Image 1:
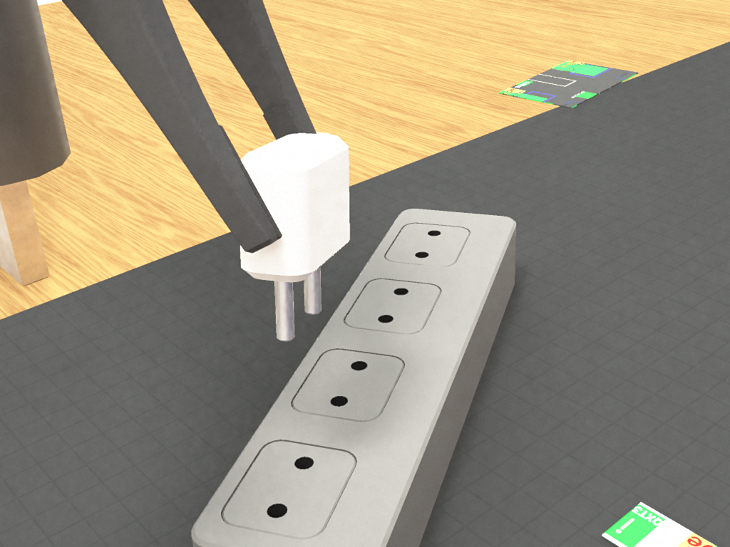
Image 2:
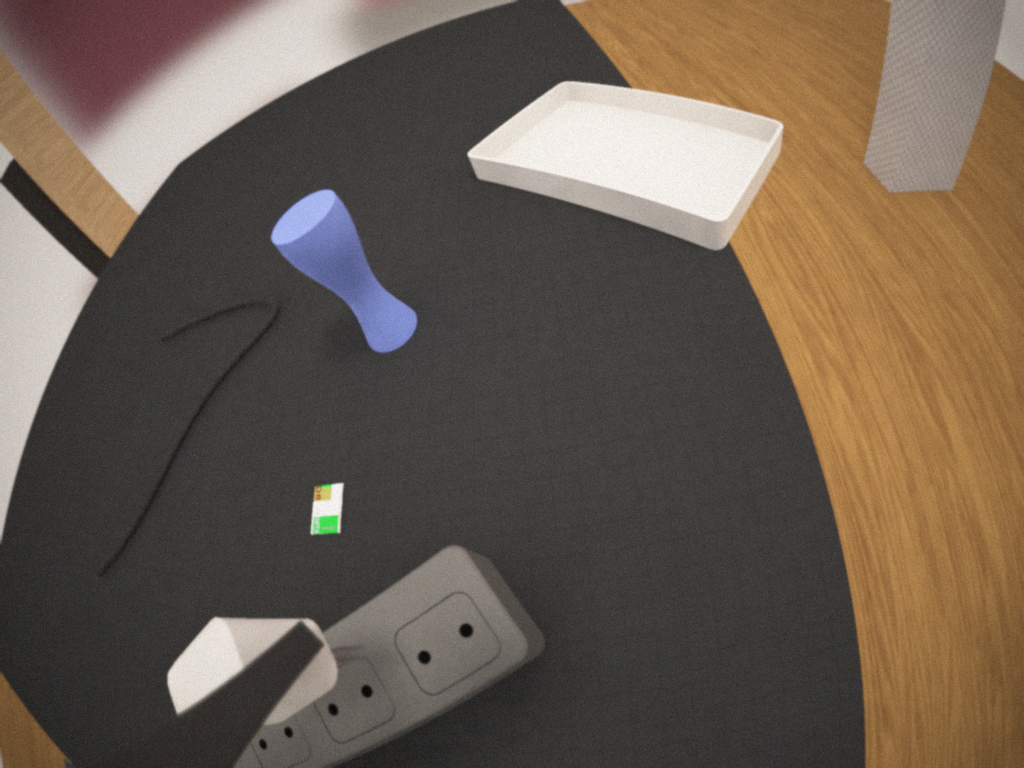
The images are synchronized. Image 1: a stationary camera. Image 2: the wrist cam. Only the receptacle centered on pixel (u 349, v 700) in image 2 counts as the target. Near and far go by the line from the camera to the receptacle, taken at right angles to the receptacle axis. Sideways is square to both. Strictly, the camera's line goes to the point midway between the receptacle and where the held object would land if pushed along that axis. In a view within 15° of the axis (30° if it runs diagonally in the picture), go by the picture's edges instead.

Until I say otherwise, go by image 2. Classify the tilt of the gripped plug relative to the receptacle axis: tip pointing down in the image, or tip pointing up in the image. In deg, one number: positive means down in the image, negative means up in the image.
-4
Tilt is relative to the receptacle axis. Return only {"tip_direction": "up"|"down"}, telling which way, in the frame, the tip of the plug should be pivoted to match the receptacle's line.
{"tip_direction": "down"}
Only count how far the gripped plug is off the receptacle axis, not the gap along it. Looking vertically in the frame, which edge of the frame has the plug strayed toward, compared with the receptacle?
The top edge
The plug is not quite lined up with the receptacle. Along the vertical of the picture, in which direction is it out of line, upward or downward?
Upward
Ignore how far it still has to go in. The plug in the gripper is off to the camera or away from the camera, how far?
To the camera, 32.0 mm.
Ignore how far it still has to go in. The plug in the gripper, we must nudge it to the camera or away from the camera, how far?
Away from the camera, 32.0 mm.
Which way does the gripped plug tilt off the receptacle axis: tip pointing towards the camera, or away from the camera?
towards
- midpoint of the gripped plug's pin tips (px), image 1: [299, 325]
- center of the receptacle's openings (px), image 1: [349, 382]
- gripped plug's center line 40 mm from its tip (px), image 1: [295, 170]
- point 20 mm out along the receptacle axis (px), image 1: [345, 327]
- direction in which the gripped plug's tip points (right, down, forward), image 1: [0.01, 0.95, 0.32]
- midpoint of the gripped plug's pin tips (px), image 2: [343, 666]
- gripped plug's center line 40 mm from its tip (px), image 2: [217, 680]
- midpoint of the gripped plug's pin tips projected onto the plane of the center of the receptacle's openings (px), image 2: [413, 660]
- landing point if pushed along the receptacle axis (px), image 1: [313, 453]
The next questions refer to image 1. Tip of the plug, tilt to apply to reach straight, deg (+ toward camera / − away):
-10°
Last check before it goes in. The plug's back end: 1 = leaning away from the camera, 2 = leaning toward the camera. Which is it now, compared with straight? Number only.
1
